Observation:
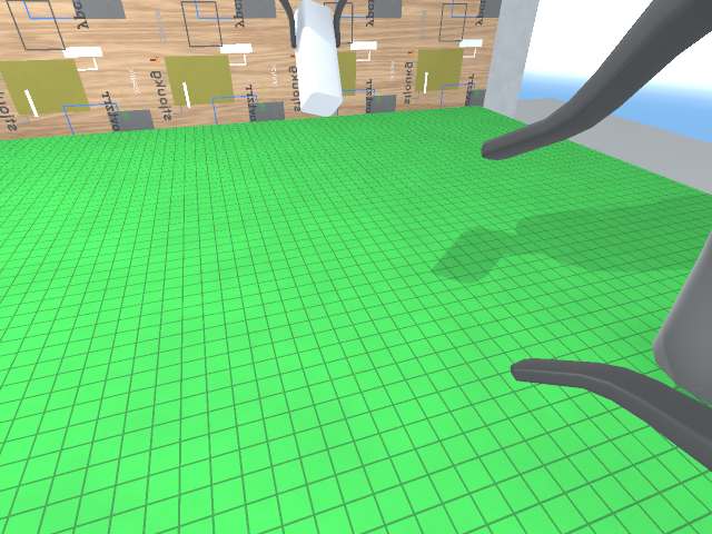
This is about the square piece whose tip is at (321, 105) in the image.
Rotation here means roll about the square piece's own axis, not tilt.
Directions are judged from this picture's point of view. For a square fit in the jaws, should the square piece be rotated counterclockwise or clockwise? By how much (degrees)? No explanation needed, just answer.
Counterclockwise, 22.0°
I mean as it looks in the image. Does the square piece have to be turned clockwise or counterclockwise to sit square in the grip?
Counterclockwise
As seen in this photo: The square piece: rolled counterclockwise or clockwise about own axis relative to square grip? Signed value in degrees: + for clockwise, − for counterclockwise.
22.0
